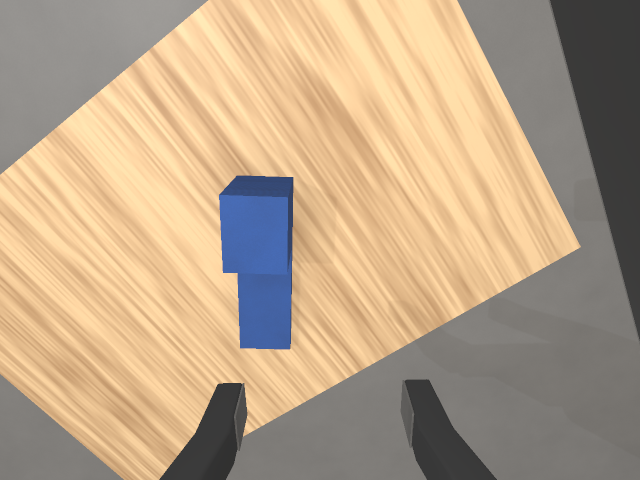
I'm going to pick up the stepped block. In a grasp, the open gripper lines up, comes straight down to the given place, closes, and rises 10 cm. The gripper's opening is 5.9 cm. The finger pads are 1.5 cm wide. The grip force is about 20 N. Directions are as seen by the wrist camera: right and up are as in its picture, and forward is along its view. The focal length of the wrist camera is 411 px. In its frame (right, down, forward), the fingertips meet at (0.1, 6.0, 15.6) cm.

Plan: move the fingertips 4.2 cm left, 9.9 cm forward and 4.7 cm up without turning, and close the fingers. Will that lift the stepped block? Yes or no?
Yes

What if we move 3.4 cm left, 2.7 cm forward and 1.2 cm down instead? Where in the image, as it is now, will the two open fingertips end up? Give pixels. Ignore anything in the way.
(179, 402) and (311, 399)

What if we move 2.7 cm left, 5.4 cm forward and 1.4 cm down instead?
(212, 386) and (327, 383)
